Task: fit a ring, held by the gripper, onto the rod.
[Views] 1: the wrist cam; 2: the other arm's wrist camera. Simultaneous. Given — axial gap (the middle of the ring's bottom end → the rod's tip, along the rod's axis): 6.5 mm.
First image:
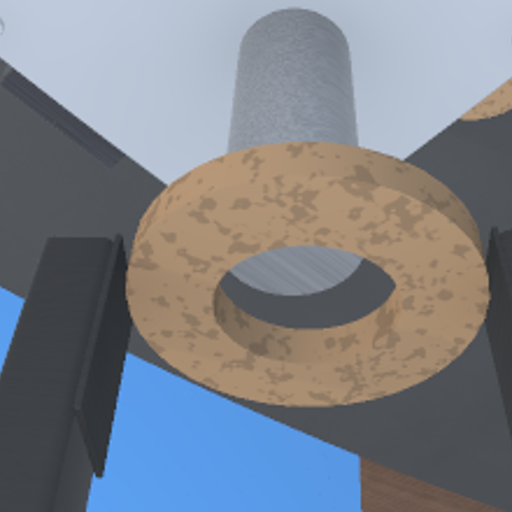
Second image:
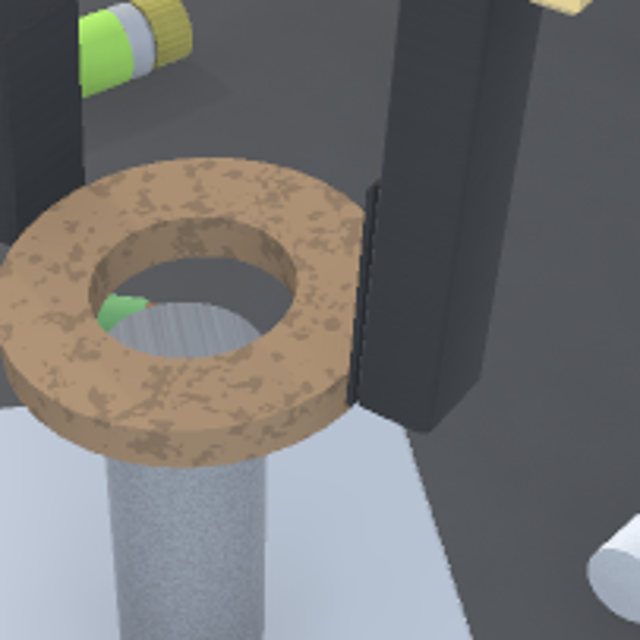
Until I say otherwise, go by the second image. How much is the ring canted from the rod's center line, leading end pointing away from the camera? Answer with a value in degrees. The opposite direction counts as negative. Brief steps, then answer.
If it were straight, the ring would be seen about 50° from end-on
It's seen about 48° from end-on
Its rear end leans 50 - 48 = 2° closer to the camera, so its leading end points farther from the camera
So: 2
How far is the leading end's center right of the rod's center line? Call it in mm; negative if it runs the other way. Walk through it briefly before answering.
Leading end at (196, 324), rod at (182, 357)
Gap along the axis ≈ 6.5 mm
Pushed straight on, it lands at (197, 363)
Its miss has a component of 15.3 px right
Scale that way ≈ 7.7 px/mm
Offset = 15.3 / 7.7 = 2.0 mm
So: 2.0
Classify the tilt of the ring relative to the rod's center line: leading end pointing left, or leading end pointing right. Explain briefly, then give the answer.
Leading end at (196, 324)
10 mm back along its center line: (190, 263)
If it were straight, that would be at (194, 261)
The difference has a component of 4.4 px left
At about 8.16 px/mm, that's 4.4 / 8.16 = 0.5 mm
Its rear end leans asin(0.5 / 10) = 3° that way, so its leading end points right
So: Right
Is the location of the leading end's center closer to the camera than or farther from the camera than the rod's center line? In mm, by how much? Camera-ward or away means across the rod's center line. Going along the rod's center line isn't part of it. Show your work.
The second image: leading end at (196, 324), rod at (182, 357)
The first image: leading end at (307, 274), rod at (291, 244)
Let g be the gap along the axis, d the offset away from the second image's camera, and s the offset to the right in the second image
s ≈ 2.0 mm
In the second image it looks 4.0 mm out along the axis: 0.76 g + 0.66 d = 4.0
In the first image it looks 4.3 mm out along the axis: 0.68 g - 0.57 d - 0.46 s = 4.3
Solving: g = 6.5 mm, d = -1.4 mm
So: Closer, 1.4 mm
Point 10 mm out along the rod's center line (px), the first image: (290, 292)
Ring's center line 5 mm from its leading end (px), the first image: (307, 301)
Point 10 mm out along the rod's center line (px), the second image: (179, 296)
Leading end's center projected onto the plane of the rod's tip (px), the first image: (307, 243)
